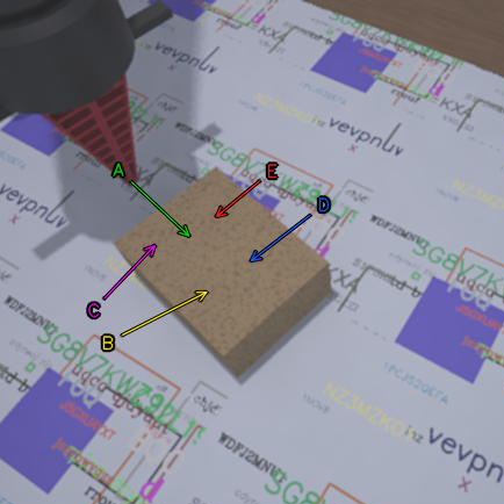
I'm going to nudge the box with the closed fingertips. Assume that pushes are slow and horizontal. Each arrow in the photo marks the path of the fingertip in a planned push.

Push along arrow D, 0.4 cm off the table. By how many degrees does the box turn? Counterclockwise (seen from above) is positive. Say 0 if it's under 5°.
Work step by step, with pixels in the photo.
The push goes from [310, 215] to [251, 260].
In the photo, it goes mostly left.
The center of mass is at [226, 268]. Projected to the push's height, it's at [231, 279].
The push's line passes through the center of mass.
Pushing left, through the center of mass, slides it with almost no turn.
Answer: 0
